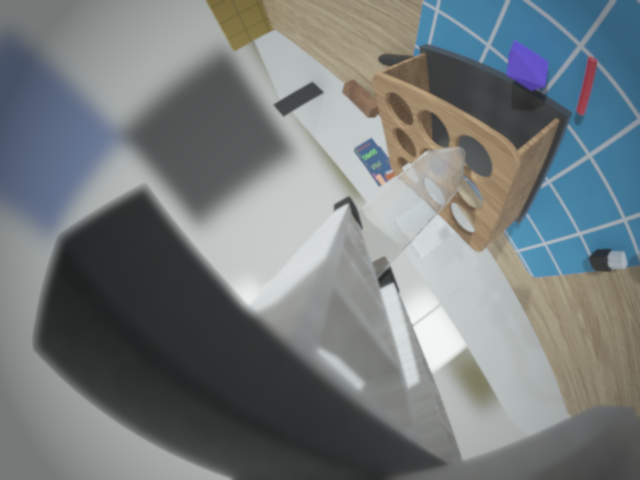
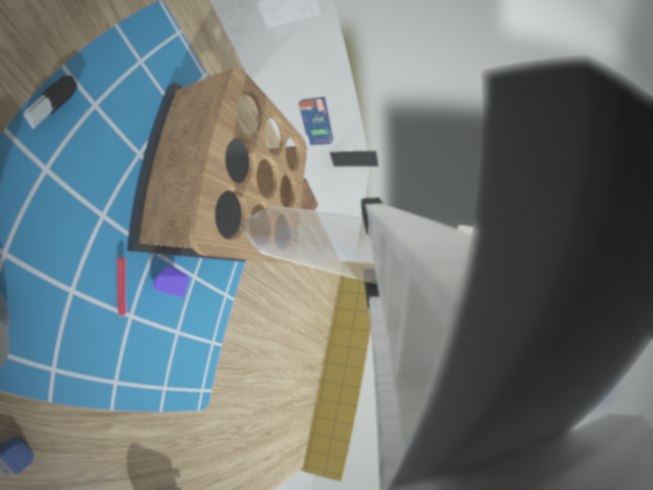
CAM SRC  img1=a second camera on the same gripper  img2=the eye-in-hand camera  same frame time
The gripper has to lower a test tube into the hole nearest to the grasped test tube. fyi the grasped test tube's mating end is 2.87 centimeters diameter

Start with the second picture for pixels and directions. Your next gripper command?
Tilt the test tube's tail end 5° up in the image and 15° farther from the camera, pivoting on its leading end. Shift the test tube 7.3 mm up in the image and 3.6 mm closer to the camera. Then push it straight in.
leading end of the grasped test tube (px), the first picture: (460, 152)
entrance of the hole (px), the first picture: (472, 158)
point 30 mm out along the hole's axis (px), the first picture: (441, 180)
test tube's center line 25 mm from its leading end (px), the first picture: (441, 171)
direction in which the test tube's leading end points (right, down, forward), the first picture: [0.72, -0.65, 0.23]
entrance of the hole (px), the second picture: (232, 214)
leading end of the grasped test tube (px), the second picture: (244, 225)
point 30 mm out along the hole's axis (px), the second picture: (271, 214)
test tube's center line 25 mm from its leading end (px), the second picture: (270, 230)
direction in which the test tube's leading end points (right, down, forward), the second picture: [-0.85, -0.19, 0.49]
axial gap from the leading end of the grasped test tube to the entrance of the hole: 7.2 mm
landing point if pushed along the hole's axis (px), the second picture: (235, 225)
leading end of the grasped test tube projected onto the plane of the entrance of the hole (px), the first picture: (467, 147)
